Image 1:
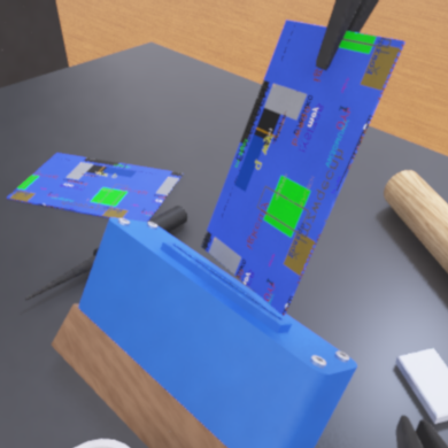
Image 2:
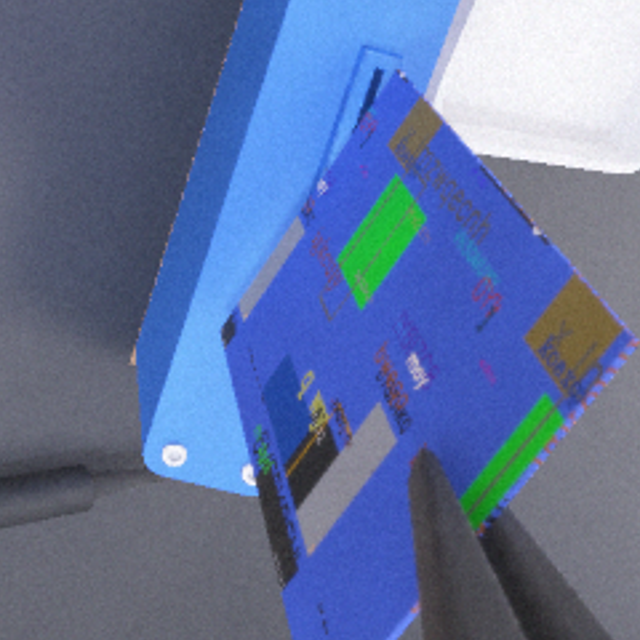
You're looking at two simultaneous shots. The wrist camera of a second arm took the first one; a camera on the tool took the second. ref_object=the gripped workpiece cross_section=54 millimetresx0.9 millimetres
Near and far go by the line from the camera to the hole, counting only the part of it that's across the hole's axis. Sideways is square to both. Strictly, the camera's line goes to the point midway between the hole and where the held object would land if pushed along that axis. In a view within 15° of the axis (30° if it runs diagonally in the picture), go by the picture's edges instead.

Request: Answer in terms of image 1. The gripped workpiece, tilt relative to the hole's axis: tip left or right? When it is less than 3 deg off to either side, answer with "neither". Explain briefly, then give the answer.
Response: Tip at (238, 277)
50 mm back along its center line: (293, 141)
If it were straight, that would be at (297, 143)
The difference has a component of 4.1 px left
At about 3.07 px/mm, that's 4.1 / 3.07 = 1.3 mm
Its back end leans asin(1.3 / 50) = 1° that way, so its tip points right
Answer: neither
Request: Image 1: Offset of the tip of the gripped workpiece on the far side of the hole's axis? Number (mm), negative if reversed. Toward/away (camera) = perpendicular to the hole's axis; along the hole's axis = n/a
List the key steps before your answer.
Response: Image 1: tip at (238, 277), hole at (223, 279)
Image 2: tip at (306, 205), hole at (326, 221)
Let g be the gap along the axis, d the offset away from image 1's camera, and s the offset to the right in image 1
s ≈ 4.7 mm
In image 1 it looks 2.4 mm out along the axis: 0.96 g + 0.29 d = 2.4
In image 2 it looks -1.8 mm across the axis (right is positive): -0.99 d + 0.11 s = -1.8
Solving: g = 1.8 mm, d = 2.3 mm
Answer: +2.3
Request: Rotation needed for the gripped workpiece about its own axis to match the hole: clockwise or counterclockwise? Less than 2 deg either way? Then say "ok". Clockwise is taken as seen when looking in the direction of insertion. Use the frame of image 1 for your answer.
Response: Counterclockwise
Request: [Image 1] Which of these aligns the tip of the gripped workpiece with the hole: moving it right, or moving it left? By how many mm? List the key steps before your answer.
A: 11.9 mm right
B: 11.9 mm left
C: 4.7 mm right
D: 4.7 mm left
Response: Tip at (238, 277), hole at (223, 279)
Gap along the axis ≈ 1.8 mm
Pushed straight in, it lands at (236, 282)
Its miss has a component of 13.3 px right
Scale that way ≈ 2.86 px/mm
Offset = 13.3 / 2.86 = 4.7 mm
Answer: D
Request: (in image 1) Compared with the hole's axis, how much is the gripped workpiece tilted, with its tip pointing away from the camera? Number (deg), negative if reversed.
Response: 0
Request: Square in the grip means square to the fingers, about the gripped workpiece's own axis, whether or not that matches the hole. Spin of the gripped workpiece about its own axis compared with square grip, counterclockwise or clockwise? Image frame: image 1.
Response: Clockwise
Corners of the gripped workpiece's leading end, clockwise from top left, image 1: (202, 248), (204, 248), (282, 313), (279, 313)
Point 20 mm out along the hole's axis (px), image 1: (245, 226)
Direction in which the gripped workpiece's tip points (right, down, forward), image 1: [-0.36, 0.89, 0.28]
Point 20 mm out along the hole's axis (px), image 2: (350, 272)
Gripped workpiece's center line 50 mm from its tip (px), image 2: (379, 362)
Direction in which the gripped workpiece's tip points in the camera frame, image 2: [0.01, -0.35, 0.94]
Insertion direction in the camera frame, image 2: [0.03, -0.33, 0.94]
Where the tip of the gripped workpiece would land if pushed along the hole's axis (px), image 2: (304, 201)
